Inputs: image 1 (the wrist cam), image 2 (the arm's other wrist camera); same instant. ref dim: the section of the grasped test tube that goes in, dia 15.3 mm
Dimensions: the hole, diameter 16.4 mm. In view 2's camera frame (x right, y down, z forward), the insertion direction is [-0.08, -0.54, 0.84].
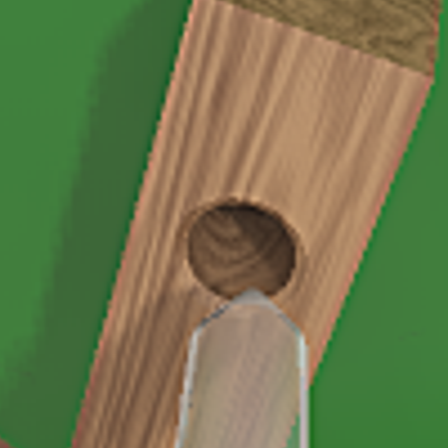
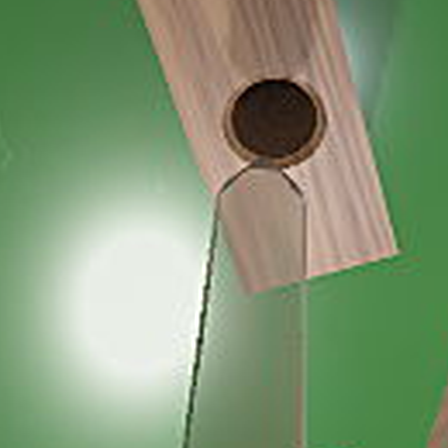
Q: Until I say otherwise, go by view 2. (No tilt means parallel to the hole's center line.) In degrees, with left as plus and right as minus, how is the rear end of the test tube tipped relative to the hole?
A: +5°
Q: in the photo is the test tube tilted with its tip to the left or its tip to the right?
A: right
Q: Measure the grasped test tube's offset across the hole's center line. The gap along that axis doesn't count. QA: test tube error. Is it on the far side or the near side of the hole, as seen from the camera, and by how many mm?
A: Far side, 2.4 mm
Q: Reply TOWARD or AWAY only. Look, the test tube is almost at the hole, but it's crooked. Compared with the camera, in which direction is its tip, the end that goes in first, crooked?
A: TOWARD
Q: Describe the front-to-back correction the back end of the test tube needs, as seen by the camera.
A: Leaning toward the camera
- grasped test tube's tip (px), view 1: (251, 301)
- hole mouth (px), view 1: (238, 259)
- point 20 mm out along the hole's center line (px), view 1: (216, 333)
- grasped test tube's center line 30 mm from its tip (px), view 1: (242, 428)
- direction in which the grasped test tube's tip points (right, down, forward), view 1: [0.00, -0.60, 0.80]
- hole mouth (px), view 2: (274, 123)
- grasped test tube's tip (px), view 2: (263, 166)
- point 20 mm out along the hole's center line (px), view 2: (281, 171)
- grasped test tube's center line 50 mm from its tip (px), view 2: (251, 347)
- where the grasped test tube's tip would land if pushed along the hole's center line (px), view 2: (260, 136)
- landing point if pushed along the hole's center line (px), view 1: (264, 256)
